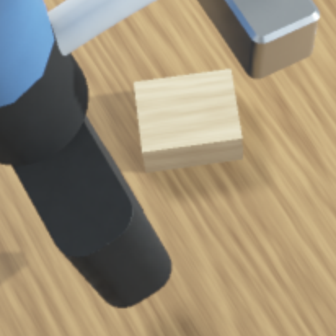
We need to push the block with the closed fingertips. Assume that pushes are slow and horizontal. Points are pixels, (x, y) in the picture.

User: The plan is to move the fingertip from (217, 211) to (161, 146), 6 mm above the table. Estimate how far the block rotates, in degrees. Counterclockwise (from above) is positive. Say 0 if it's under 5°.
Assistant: -21
